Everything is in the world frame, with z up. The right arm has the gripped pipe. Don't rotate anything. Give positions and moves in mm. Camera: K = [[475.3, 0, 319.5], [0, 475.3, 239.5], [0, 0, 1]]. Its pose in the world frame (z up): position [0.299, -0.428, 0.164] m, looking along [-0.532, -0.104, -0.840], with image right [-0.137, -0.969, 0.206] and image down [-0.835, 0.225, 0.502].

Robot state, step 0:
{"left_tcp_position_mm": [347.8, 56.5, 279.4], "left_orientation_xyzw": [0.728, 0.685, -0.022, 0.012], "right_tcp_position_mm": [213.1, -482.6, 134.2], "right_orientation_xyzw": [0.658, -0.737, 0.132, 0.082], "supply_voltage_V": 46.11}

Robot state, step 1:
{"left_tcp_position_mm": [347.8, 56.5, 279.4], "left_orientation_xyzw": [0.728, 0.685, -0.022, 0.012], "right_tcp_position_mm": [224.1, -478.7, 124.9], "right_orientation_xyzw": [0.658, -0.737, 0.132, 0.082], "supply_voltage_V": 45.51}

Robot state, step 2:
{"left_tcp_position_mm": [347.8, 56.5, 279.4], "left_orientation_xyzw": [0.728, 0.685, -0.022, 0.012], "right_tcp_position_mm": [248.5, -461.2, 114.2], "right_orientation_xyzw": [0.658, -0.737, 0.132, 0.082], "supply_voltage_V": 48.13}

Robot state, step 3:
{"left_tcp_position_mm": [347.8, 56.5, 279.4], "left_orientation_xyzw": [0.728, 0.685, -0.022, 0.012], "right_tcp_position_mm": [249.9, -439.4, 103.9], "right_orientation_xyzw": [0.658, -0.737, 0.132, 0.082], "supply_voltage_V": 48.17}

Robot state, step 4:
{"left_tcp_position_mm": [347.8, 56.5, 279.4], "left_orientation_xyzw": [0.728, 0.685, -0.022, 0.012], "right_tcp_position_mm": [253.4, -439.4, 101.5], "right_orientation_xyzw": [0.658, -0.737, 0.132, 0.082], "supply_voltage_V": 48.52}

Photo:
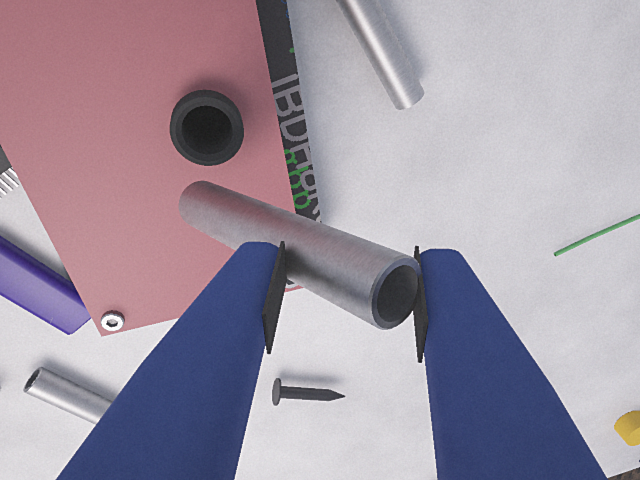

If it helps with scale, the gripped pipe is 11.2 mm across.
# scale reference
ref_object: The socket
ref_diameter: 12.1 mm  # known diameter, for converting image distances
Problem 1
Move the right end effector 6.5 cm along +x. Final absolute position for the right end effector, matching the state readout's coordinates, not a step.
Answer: [318.4, -439.4, 101.5]
